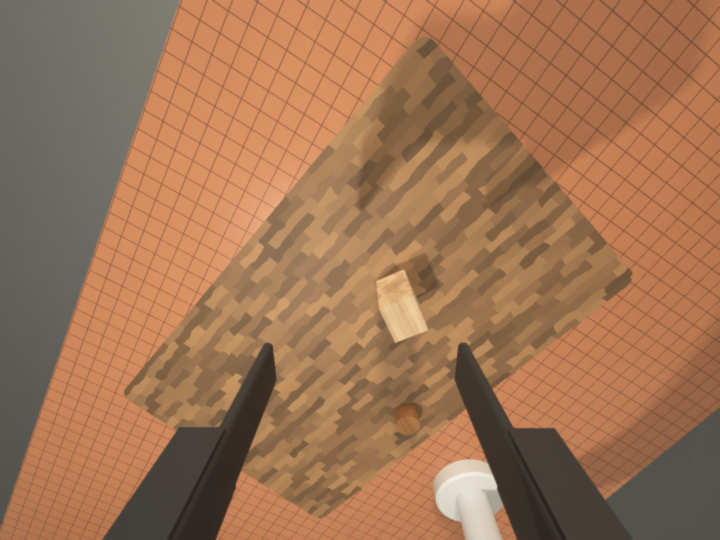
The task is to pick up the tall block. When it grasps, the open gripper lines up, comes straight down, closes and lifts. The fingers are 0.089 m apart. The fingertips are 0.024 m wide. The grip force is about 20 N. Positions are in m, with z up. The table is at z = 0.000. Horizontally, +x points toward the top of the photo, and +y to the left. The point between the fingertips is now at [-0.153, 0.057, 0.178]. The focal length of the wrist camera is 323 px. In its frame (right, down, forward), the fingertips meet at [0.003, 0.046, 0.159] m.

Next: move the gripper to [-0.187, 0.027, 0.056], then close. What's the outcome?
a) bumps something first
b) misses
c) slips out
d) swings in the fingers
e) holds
e

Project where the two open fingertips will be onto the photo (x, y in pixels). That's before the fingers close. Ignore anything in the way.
[348, 312] and [448, 312]

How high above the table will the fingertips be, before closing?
0.056 m

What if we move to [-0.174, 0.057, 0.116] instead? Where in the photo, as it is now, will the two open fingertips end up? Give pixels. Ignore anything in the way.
[301, 334] and [428, 334]

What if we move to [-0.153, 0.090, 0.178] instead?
[208, 361] and [388, 362]

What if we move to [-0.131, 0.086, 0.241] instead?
[113, 428] and [420, 429]

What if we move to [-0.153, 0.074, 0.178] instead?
[242, 361] and [422, 361]
